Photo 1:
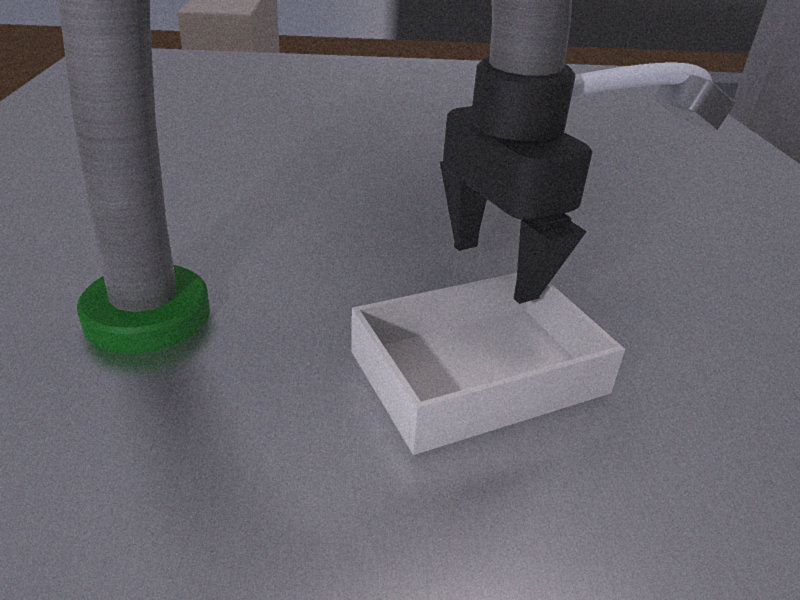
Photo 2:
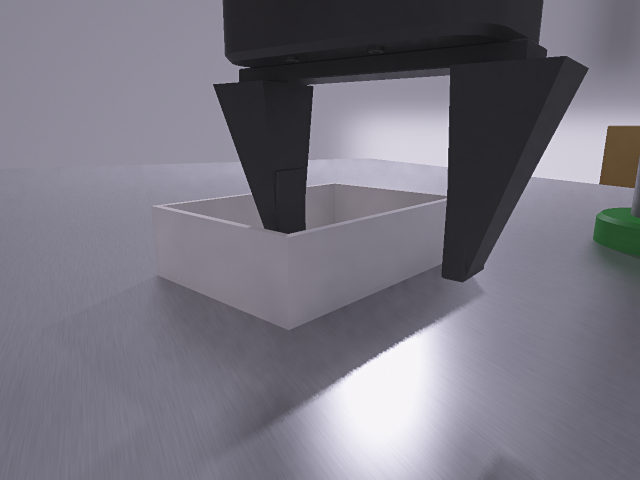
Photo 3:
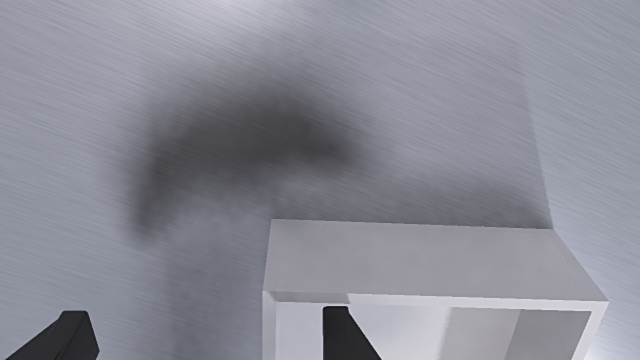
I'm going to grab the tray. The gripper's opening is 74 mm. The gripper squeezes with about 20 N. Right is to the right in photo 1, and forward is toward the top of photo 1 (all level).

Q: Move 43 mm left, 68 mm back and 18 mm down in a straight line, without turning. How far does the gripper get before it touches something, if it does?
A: All the way
